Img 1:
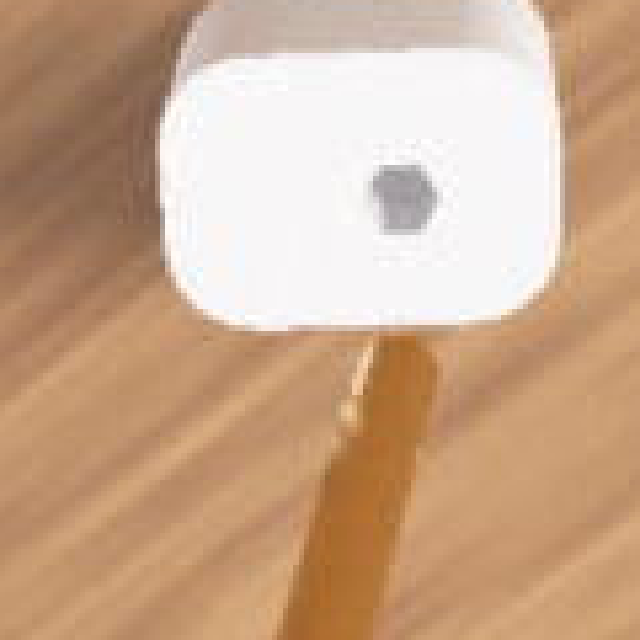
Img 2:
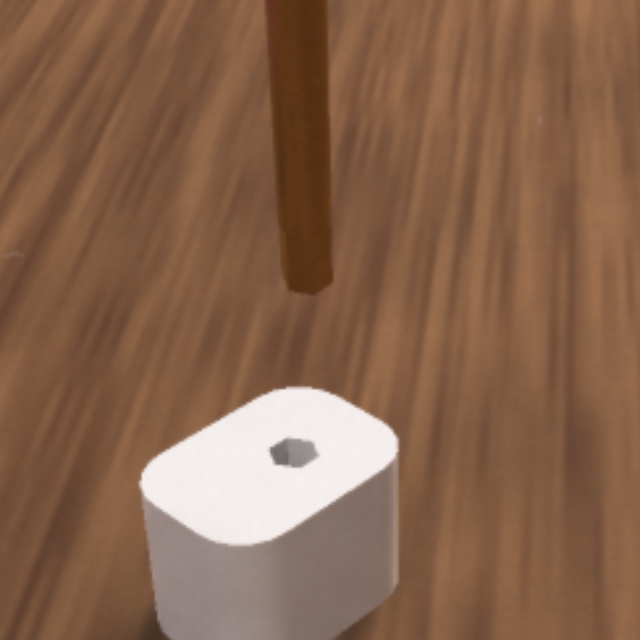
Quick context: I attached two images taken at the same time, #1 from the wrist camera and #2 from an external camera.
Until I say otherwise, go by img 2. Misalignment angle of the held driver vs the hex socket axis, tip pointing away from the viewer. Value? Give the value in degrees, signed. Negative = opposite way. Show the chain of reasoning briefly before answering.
If it were straight, the held driver would be seen about 59° from end-on
It's seen about 48° from end-on
Its back end leans 59 - 48 = 11° toward the viewer, so its tip points away from the viewer
Answer: +11
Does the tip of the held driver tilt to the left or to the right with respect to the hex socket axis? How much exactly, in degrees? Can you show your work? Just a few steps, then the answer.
Tip at (307, 280)
30 mm back along its center line: (299, 84)
If it were straight, that would be at (299, 60)
The difference has a component of 1.1 px to the left
At about 8.58 px/mm, that's 1.1 / 8.58 = 0.1 mm
Its back end leans asin(0.1 / 30) = 0° that way
Answer: 0°
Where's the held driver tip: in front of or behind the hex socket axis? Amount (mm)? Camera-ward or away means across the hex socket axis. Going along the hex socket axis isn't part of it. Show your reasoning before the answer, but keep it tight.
Img 2: tip at (307, 280), hex socket at (293, 452)
Img 1: tip at (400, 364), hex socket at (400, 199)
Let g be the gap along the axis, d the offset away from img 2's camera, and s the offset to the right in img 2
s ≈ 2.8 mm
In img 2 it looks 22.4 mm out along the axis: 0.8 g + 0.61 d = 22.4
In img 1 it looks 13.5 mm out along the axis: 0.32 g - 0.72 d + 0.61 s = 13.5
Solving: g = 30.2 mm, d = -2.9 mm
Answer: 2.9 mm in front
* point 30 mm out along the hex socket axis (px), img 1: (397, 317)
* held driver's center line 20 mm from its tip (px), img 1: (365, 491)
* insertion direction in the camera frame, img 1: [0.08, -0.46, 0.88]
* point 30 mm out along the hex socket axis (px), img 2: (285, 272)
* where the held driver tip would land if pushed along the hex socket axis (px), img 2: (313, 464)
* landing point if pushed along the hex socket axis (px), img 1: (403, 241)
